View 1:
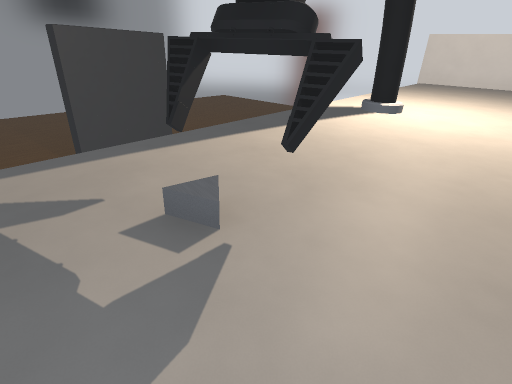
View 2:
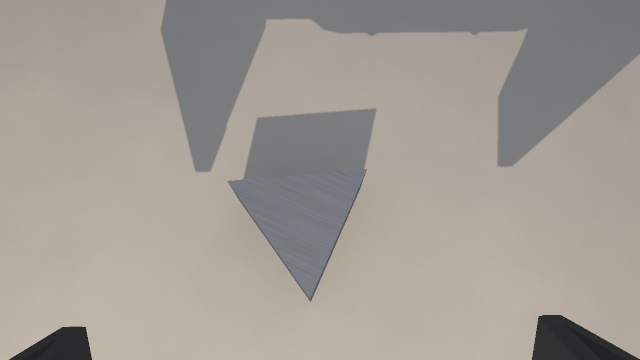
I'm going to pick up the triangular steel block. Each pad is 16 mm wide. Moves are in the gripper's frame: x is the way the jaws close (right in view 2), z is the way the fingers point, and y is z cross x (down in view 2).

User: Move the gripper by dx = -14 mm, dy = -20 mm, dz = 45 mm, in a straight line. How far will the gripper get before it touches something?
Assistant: All the way

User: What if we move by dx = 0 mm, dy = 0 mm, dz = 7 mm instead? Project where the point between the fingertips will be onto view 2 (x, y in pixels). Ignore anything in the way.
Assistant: (314, 332)

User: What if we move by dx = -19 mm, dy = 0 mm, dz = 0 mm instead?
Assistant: (232, 353)

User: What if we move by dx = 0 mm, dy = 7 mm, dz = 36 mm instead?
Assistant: (314, 292)
